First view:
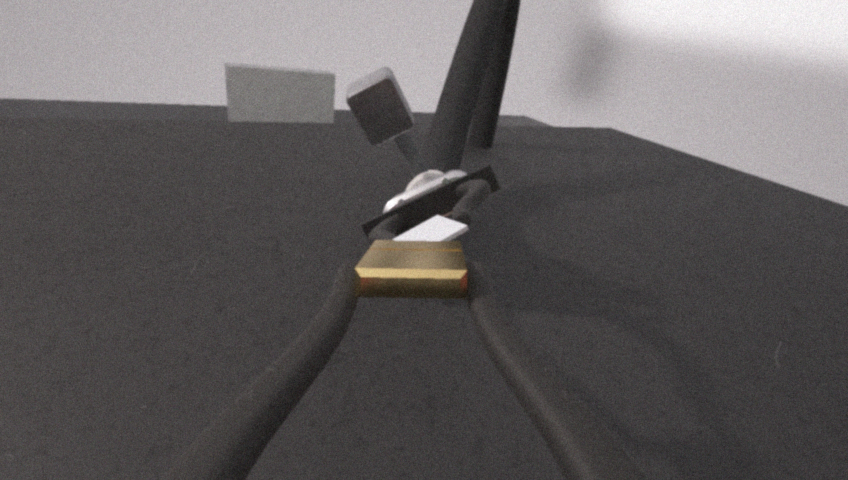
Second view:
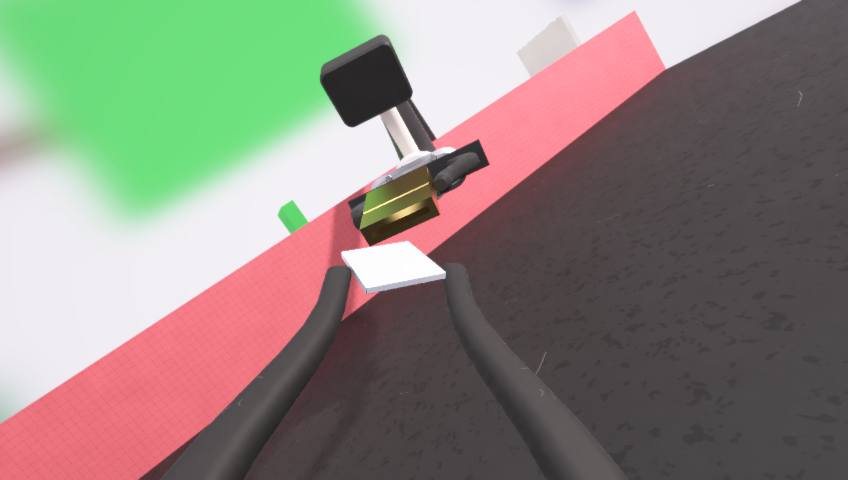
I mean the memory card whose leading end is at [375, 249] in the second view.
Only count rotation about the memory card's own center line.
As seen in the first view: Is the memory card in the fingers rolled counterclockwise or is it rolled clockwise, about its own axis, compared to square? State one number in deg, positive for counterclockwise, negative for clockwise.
-2
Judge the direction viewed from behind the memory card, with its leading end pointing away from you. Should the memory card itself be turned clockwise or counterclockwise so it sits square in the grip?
Clockwise
